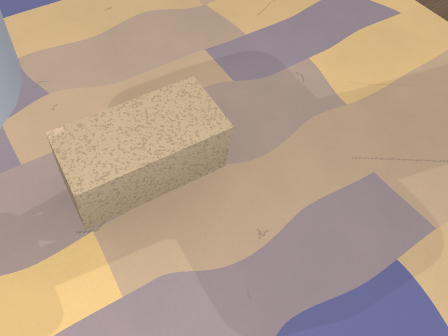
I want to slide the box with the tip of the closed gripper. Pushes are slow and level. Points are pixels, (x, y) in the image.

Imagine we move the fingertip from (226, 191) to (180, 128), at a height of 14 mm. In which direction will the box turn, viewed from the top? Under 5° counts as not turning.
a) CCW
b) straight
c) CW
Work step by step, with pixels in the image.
In the image, it goes mostly up.
The center of mass is at (141, 150).
The push's line passes right of the center of mass.
Pushing up, right of the center of mass, turns it counterclockwise.
Answer: a
